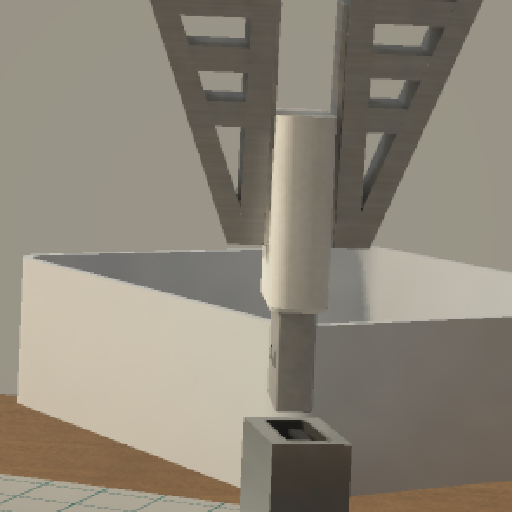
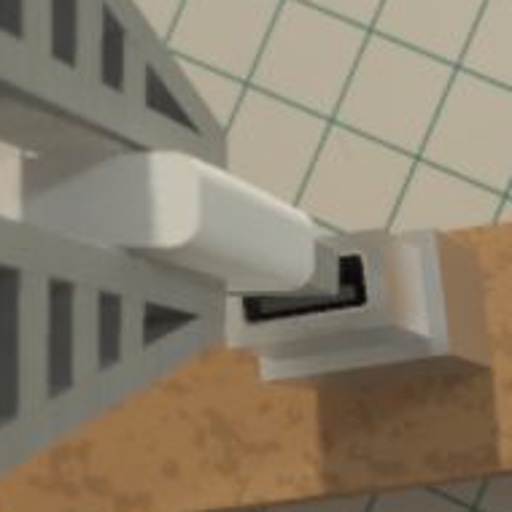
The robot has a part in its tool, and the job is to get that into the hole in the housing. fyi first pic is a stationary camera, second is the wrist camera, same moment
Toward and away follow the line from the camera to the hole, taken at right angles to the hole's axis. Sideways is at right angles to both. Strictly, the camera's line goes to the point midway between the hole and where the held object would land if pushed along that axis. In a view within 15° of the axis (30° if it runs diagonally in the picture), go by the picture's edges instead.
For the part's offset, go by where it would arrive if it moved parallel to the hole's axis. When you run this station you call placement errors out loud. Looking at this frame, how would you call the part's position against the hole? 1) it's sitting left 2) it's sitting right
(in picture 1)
1
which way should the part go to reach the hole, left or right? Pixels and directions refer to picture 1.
right
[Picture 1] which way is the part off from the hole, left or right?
left
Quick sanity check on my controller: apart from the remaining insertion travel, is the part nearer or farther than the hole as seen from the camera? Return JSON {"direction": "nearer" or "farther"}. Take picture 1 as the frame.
{"direction": "nearer"}
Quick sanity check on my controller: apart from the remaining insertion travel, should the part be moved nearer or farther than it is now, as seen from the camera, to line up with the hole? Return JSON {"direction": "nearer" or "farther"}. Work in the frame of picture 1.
{"direction": "farther"}
